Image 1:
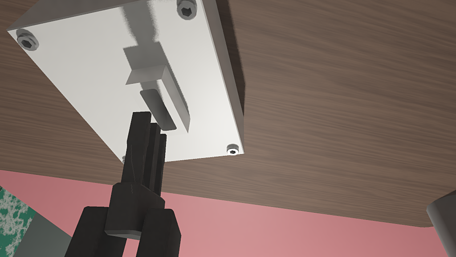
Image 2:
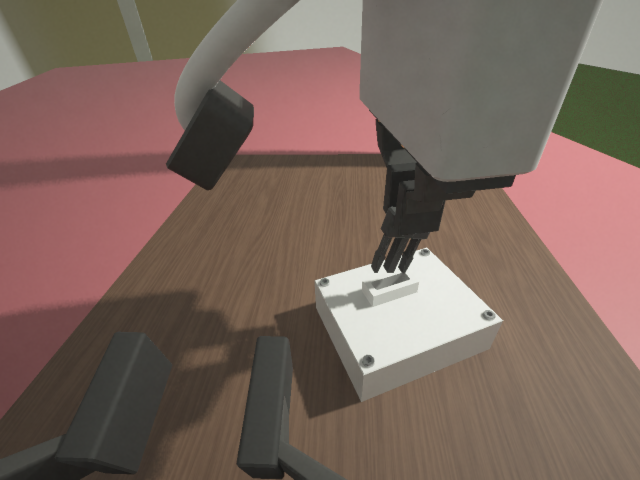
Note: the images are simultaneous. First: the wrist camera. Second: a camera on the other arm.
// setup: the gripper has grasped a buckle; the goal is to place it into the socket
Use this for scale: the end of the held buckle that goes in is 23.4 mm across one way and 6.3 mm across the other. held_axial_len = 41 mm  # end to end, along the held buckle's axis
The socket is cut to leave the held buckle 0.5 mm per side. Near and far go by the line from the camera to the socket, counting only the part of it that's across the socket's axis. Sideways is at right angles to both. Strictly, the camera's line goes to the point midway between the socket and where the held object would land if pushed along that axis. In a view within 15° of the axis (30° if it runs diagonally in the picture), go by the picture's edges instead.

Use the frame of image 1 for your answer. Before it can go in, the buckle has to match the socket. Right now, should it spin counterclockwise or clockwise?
counterclockwise
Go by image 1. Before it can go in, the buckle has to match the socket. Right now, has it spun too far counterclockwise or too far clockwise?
clockwise
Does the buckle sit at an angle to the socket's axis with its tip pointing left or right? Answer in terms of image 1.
Left
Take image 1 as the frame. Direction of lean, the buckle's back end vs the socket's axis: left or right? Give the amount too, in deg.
Right, 7°
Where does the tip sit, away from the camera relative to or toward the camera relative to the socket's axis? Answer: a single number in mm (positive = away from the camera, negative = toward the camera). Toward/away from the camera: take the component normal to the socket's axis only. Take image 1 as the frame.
-2.5
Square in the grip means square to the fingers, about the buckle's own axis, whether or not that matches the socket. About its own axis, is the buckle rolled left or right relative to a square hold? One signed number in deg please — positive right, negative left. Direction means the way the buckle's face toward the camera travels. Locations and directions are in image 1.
-5
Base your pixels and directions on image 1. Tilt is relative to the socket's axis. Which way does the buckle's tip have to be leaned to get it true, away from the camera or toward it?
Away
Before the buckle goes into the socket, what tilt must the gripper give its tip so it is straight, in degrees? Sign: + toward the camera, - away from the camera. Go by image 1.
-14°
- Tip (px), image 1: [151, 125]
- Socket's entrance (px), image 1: [159, 111]
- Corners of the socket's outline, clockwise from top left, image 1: [138, 90], [156, 88], [177, 129], [162, 131]
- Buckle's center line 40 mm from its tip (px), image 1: [136, 235]
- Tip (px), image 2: [388, 269]
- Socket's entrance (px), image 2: [390, 280]
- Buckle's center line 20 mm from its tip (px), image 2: [399, 243]
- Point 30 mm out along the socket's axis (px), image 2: [395, 243]
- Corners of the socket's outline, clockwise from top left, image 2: [370, 282], [404, 271], [410, 279], [376, 290]
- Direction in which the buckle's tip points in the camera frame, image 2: [-0.22, 0.81, 0.53]
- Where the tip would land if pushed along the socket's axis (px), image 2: [386, 282]
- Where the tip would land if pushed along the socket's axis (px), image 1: [156, 106]
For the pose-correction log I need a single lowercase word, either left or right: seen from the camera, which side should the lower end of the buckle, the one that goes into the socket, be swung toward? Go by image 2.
right
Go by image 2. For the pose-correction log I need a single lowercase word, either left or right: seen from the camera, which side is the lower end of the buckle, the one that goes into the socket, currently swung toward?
left
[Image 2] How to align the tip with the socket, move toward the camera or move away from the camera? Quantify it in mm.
Away, 1.7 mm
